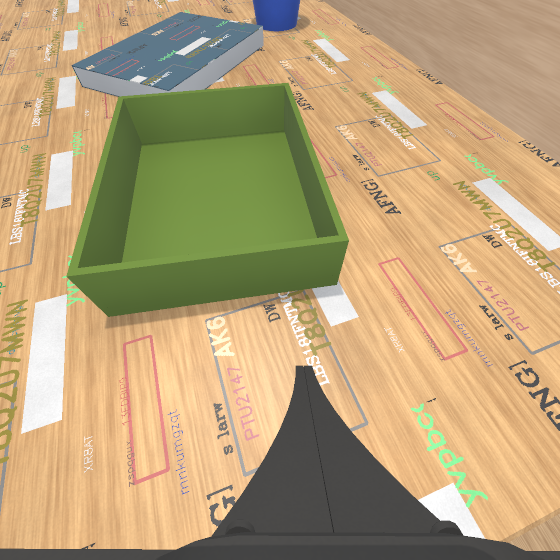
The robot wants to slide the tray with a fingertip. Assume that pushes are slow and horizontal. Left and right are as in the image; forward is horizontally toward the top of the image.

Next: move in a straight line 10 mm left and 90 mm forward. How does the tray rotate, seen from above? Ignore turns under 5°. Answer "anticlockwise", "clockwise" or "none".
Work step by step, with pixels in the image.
The push goes from (303, 376) to (282, 234).
In the image, it goes mostly up.
The center of mass is at (216, 187). Projected to the push's height, it's at (218, 195).
The push's line passes right of the center of mass.
Pushing up, right of the center of mass, turns it counterclockwise.
Answer: anticlockwise

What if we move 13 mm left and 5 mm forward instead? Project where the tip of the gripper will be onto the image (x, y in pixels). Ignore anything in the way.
(275, 365)

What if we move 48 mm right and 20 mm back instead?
(417, 422)

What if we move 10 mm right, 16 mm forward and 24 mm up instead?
(327, 323)

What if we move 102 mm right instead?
(521, 376)

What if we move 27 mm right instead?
(360, 376)
